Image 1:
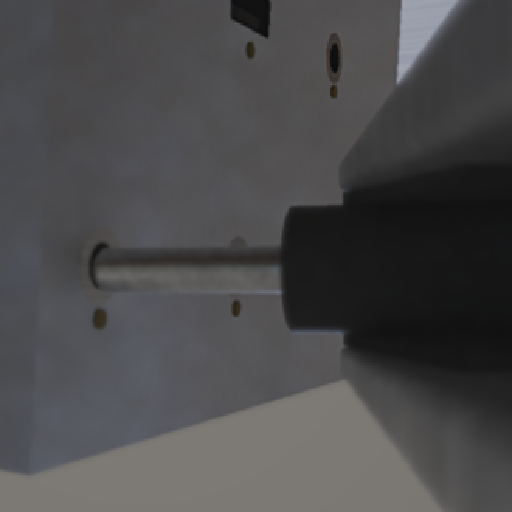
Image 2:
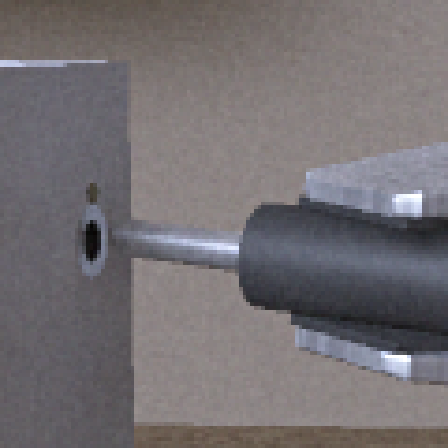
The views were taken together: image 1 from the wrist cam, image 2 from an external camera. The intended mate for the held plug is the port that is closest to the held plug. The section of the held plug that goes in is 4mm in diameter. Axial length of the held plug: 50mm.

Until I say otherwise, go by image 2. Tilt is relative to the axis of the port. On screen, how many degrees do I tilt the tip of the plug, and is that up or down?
4°, down
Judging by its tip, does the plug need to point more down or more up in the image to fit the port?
down
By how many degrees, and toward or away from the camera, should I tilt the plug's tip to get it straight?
8 degrees, toward the camera.
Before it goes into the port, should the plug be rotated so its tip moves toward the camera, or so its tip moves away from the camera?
It should be rotated so its tip moves toward the camera.
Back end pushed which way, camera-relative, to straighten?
Away from the camera.
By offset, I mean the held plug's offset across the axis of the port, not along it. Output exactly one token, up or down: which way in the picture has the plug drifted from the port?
up
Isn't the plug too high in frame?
Yes
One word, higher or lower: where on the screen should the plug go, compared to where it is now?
lower
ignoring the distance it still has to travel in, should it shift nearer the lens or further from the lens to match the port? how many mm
nearer the lens, 2.8 mm
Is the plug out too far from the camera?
Yes
